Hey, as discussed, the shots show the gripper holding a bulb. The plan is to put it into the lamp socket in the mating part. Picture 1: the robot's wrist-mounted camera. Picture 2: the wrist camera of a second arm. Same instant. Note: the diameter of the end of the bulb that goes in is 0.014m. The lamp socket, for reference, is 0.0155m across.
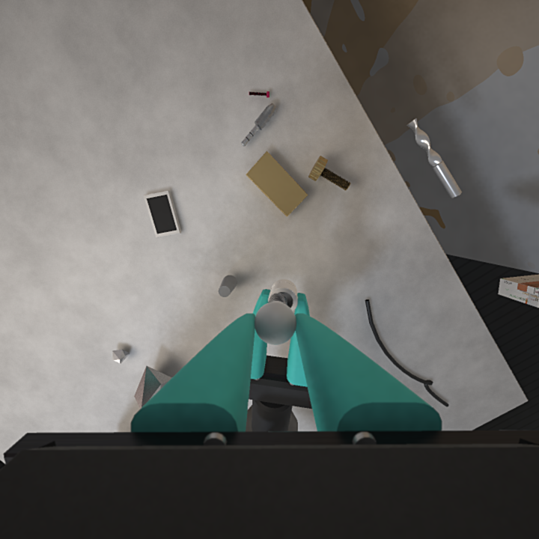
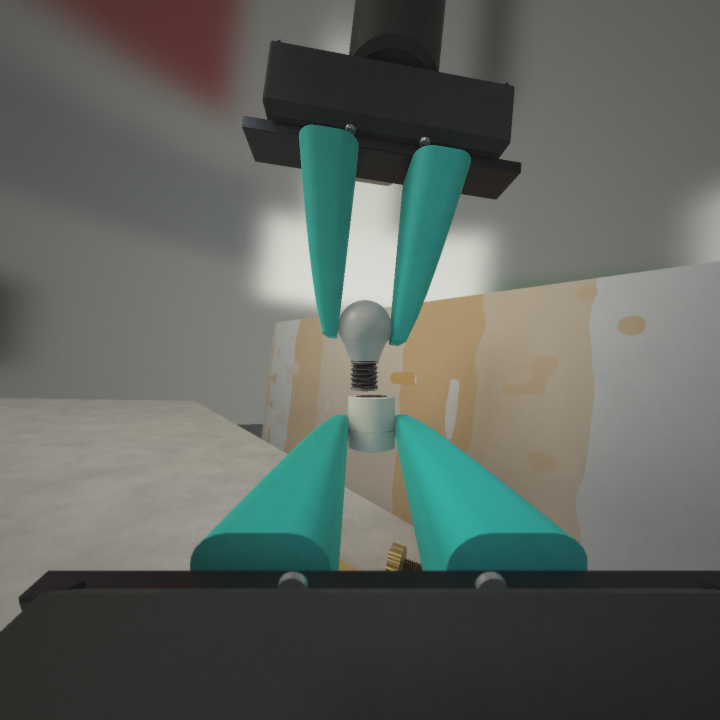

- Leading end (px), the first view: [278, 301]
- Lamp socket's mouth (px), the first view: [282, 301]
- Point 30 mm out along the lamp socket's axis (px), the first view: [280, 319]
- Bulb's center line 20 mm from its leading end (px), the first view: [276, 314]
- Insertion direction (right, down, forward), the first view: [0.10, -0.22, 0.97]
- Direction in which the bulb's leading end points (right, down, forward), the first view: [0.09, -0.31, 0.95]
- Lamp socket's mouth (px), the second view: [371, 396]
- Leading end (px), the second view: [364, 389]
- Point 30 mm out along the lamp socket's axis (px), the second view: [371, 333]
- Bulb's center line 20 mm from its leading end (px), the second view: [364, 347]
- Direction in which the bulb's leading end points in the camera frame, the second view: [-0.01, 1.00, 0.05]
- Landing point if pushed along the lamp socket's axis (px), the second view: [364, 396]
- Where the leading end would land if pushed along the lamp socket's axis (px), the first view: [278, 299]

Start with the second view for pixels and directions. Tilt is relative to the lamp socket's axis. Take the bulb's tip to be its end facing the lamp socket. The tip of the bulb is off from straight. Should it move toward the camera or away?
toward

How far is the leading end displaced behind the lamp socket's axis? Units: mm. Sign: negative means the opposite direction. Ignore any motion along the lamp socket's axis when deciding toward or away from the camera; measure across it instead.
1

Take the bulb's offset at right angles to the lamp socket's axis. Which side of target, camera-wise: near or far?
Far.

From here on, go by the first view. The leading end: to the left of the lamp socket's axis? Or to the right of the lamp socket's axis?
Left
